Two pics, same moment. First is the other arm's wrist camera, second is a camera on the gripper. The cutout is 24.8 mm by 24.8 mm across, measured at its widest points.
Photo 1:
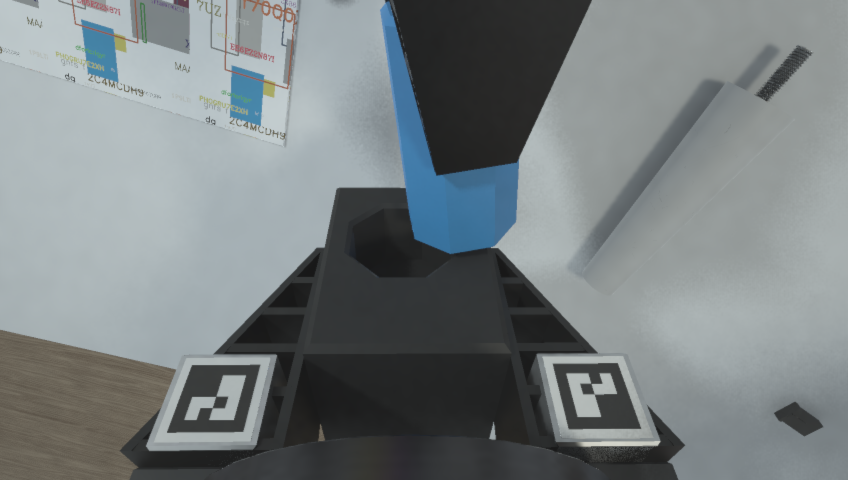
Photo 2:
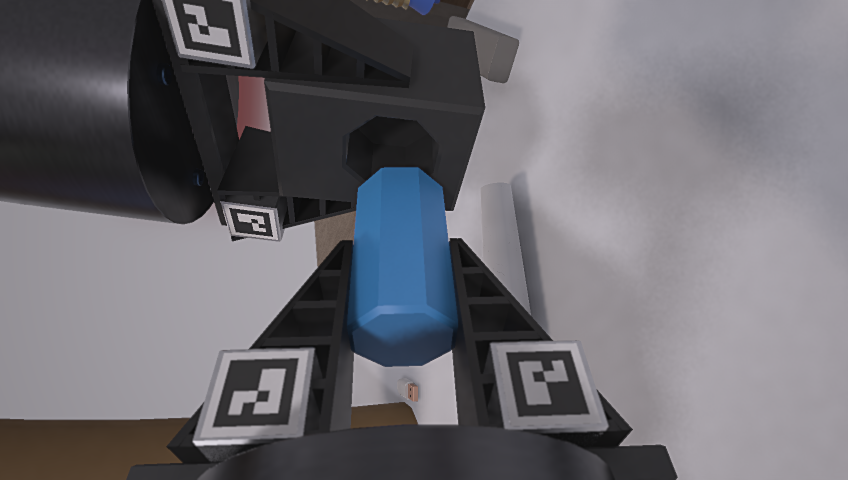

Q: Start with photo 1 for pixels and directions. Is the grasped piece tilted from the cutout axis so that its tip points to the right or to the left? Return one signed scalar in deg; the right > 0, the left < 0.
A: 7
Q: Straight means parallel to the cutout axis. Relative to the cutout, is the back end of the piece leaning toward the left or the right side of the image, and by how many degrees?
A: Toward the left side, 7 degrees
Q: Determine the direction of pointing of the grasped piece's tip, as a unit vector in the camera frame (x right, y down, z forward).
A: [0.10, 0.75, 0.66]
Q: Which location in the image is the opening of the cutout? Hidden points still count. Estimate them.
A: x=403, y=236
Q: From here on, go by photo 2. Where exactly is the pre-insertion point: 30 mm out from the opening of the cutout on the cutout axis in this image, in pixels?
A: x=388, y=245
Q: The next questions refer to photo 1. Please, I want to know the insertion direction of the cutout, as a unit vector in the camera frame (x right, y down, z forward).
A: [-0.02, 0.74, 0.67]
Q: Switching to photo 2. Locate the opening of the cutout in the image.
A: x=391, y=157
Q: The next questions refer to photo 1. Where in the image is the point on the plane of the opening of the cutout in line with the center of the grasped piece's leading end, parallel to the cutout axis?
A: x=460, y=226
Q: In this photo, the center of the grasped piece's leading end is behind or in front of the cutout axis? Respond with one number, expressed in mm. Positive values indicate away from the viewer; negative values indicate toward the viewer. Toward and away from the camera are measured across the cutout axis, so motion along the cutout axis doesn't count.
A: 5.0
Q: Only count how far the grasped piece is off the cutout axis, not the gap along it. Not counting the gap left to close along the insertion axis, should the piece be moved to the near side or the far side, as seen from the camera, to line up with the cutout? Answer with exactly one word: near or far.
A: near
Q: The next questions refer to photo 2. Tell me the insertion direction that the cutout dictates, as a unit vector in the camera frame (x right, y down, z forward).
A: [-0.01, -0.80, 0.60]
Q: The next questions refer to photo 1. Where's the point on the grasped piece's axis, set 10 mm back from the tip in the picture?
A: x=459, y=187
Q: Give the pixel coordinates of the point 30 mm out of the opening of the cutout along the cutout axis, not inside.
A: x=402, y=120
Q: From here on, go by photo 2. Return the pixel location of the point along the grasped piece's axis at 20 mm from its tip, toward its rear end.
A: x=401, y=247
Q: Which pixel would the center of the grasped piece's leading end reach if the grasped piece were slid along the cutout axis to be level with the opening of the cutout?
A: x=400, y=194
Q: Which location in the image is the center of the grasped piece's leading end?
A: x=400, y=198
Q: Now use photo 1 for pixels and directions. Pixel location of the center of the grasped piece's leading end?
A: x=461, y=221
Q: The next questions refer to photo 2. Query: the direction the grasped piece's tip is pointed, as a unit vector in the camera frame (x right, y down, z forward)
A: [-0.04, -0.72, 0.69]
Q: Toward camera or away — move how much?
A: 14.4 mm toward the camera.
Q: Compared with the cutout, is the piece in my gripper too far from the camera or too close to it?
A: It's too far from the camera.
